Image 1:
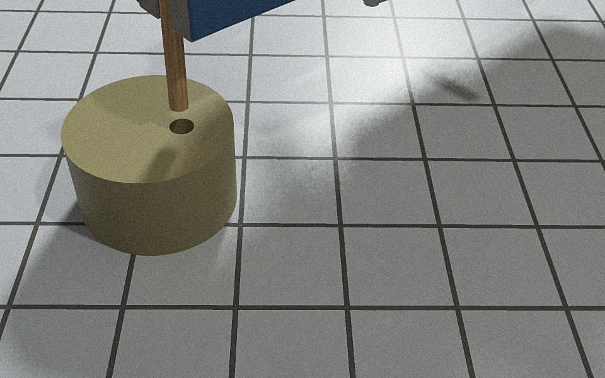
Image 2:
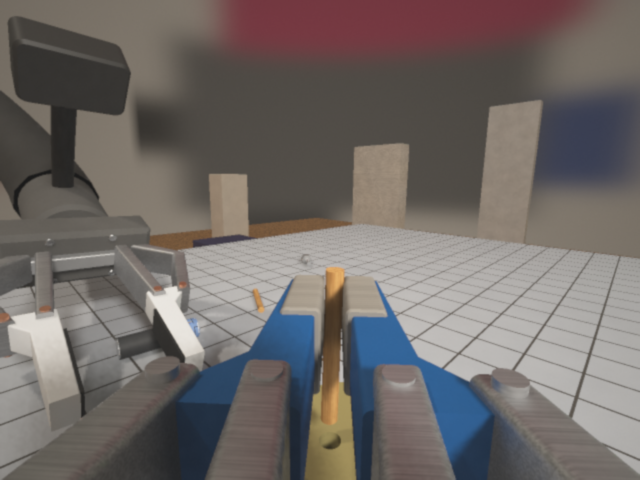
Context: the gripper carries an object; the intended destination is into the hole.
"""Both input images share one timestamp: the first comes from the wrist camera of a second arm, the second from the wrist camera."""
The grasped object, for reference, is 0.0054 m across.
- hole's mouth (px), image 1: (181, 126)
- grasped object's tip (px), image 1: (179, 106)
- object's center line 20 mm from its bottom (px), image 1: (173, 44)
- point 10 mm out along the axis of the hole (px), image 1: (178, 99)
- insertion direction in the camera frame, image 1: [-0.03, 0.71, 0.70]
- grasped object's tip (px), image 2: (329, 418)
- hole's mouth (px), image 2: (330, 440)
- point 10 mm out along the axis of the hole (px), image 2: (330, 413)
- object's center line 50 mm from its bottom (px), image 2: (335, 271)
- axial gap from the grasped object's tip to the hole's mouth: 8 mm
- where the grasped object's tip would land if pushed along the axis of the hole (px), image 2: (328, 439)
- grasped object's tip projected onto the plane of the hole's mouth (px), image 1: (181, 127)
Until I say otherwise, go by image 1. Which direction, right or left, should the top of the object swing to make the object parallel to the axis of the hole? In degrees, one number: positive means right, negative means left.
-1.4
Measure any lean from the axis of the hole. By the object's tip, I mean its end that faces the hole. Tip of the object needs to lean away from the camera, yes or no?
Yes
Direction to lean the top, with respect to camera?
Toward the camera.
